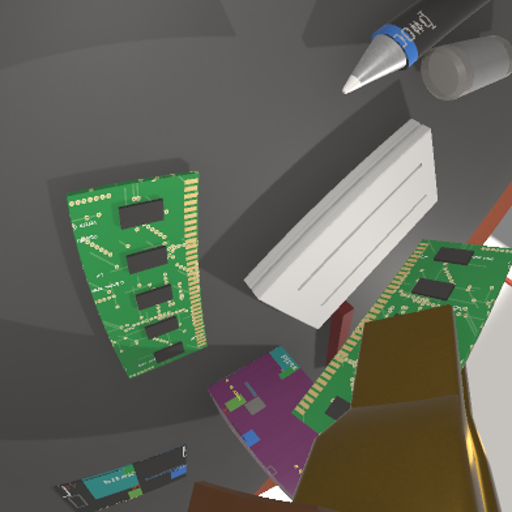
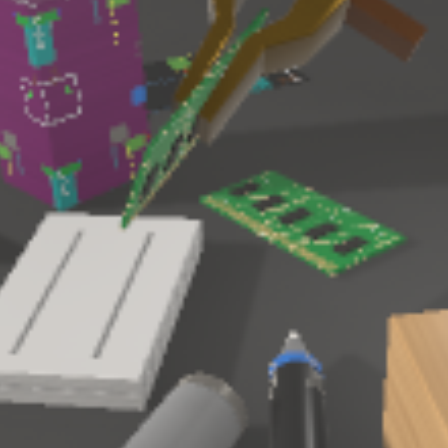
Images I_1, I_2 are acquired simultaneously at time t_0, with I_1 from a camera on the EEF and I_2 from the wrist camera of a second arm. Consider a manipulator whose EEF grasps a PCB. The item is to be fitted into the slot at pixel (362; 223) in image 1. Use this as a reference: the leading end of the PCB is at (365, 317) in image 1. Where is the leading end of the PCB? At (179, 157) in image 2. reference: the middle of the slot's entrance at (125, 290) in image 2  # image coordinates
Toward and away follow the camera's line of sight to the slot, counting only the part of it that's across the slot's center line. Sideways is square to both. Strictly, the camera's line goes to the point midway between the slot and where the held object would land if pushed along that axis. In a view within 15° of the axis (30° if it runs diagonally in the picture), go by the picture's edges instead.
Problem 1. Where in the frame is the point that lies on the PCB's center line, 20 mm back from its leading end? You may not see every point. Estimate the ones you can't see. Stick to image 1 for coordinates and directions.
(421, 335)
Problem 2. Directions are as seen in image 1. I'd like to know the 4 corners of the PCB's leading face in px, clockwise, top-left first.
(420, 241), (421, 245), (297, 410), (293, 408)
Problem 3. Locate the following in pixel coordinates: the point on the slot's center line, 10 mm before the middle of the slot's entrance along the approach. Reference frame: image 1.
(380, 237)
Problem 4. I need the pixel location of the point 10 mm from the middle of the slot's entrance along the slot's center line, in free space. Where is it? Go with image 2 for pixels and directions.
(121, 261)
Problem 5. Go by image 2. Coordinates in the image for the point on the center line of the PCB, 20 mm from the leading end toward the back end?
(197, 110)
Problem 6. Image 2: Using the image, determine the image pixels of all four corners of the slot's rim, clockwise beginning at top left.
(147, 234), (153, 234), (99, 356), (92, 356)
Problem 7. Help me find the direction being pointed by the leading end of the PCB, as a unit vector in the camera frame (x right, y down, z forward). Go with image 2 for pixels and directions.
[-0.33, 0.44, 0.84]
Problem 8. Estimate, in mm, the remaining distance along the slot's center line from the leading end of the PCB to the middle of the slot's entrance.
32 mm
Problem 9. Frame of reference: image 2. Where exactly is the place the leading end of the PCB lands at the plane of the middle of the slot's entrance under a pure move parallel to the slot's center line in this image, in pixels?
(187, 250)
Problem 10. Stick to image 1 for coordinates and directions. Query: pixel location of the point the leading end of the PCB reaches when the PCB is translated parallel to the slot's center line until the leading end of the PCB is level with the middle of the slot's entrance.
(301, 255)
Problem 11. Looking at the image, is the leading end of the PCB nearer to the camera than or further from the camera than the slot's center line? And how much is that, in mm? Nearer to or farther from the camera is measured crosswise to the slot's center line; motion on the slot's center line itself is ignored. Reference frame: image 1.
17 mm nearer
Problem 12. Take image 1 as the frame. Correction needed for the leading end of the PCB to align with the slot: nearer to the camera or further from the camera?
Further
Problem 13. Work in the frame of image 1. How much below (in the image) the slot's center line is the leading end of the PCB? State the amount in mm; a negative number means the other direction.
23
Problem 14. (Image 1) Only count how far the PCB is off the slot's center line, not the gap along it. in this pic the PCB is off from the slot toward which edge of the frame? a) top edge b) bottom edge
b
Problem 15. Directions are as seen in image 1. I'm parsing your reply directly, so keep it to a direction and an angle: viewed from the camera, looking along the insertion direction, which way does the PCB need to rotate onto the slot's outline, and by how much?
counterclockwise 15°
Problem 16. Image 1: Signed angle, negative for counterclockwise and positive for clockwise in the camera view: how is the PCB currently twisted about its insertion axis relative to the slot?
15°
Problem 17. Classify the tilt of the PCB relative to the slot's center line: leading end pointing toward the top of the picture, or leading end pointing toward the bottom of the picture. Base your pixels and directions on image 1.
Down
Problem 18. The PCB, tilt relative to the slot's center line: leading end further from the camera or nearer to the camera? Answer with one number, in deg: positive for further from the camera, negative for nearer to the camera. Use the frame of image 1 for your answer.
23
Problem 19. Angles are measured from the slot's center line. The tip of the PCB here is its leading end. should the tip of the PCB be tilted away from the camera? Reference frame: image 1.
no
